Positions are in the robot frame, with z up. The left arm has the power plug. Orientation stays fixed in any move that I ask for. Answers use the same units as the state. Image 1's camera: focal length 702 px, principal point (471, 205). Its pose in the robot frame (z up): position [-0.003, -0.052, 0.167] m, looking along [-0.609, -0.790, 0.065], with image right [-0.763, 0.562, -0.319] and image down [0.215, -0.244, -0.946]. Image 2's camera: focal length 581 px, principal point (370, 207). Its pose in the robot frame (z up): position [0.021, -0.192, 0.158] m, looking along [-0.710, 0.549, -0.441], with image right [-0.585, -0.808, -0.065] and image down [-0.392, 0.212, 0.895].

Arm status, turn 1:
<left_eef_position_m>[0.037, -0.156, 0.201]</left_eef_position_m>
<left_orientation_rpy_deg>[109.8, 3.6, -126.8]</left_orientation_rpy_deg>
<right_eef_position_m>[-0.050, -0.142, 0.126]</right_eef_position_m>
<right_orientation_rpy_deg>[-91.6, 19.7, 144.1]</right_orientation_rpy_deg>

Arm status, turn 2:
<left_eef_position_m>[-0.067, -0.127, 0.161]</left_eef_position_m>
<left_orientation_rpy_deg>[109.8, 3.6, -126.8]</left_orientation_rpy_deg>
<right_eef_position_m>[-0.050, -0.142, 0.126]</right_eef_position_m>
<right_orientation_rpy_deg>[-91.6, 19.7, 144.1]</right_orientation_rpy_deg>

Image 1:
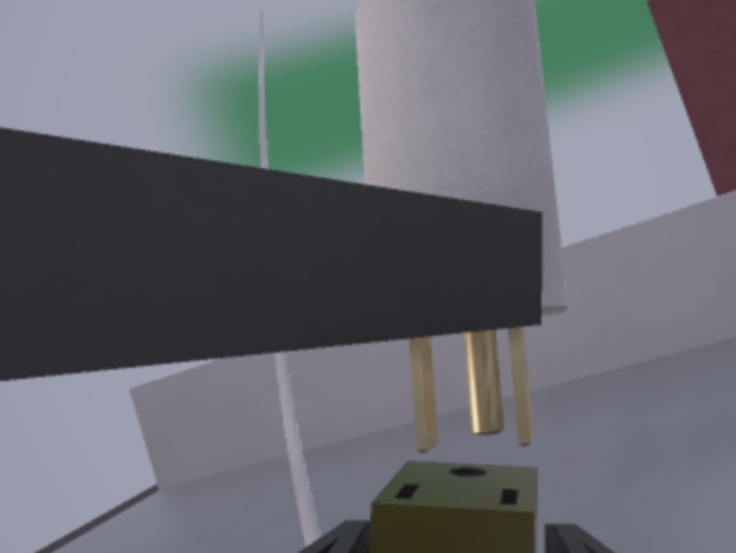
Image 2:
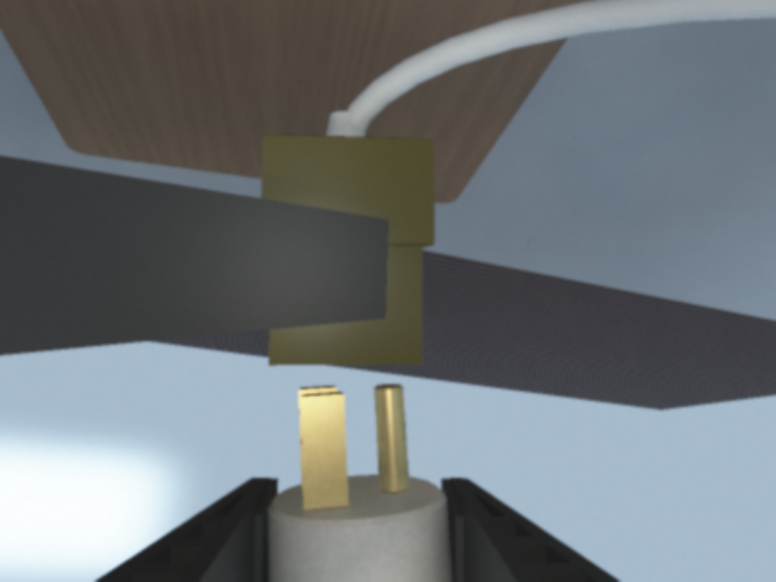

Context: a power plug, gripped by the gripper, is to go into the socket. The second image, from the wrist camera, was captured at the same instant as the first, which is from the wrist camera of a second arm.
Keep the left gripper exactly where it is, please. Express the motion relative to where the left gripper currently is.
[0.000, 0.000, 0.000]

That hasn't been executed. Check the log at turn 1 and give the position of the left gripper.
[0.037, -0.156, 0.201]

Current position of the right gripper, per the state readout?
[-0.050, -0.142, 0.126]

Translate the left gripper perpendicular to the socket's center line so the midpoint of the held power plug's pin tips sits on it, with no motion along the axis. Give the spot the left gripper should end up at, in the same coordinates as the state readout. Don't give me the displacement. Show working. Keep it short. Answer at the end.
Now at [-0.067, -0.127, 0.161]
Move by [0.003, 0.000, 0.001]
x: -0.067 + 0.003 = -0.064
y: -0.127 + 0.000 = -0.127
z: 0.161 + 0.001 = 0.162
=> [-0.064, -0.127, 0.162]
